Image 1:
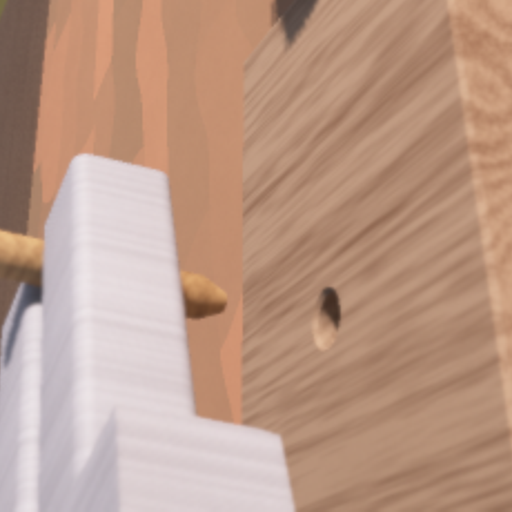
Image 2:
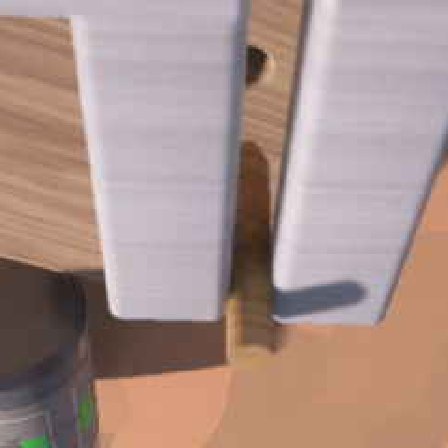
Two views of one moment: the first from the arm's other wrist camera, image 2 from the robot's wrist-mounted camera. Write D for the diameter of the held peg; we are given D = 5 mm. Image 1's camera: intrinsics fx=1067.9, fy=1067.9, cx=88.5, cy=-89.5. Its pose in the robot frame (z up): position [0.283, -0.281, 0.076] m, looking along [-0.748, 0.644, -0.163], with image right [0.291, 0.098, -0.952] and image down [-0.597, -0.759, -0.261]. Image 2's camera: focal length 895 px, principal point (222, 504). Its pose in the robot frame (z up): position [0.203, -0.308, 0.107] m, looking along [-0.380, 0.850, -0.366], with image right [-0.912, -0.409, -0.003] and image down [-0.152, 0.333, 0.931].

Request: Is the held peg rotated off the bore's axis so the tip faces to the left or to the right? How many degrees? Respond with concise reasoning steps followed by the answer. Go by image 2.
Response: Tip at (248, 147)
20 mm back along its center line: (249, 289)
If it were straight, that would be at (249, 289)
The difference has a component of 0.0 px to the left
At about 9.08 px/mm, that's 0.0 / 9.08 = 0.0 mm
Its rear end leans asin(0.0 / 20) = 0° that way
=> 0 deg
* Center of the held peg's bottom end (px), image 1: (223, 302)
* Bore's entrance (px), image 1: (326, 318)
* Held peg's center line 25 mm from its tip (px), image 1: (17, 258)
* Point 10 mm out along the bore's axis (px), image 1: (248, 301)
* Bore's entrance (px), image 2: (246, 68)
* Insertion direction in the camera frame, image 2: [0.00, -0.93, 0.37]
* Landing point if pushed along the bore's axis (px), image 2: (247, 62)
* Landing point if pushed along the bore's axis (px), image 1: (327, 325)
